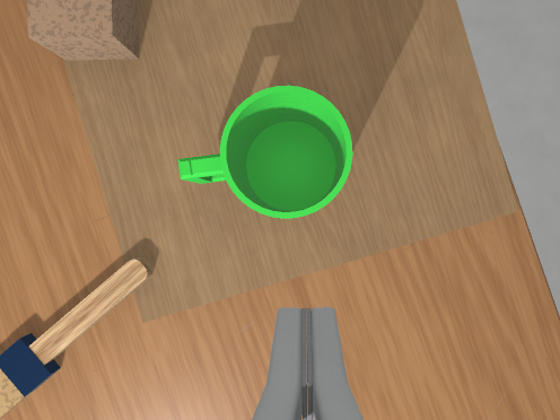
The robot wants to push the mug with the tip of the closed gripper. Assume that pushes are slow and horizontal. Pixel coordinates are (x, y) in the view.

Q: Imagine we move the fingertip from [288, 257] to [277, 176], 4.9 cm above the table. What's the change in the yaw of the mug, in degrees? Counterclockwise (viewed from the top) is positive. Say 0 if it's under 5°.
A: 0
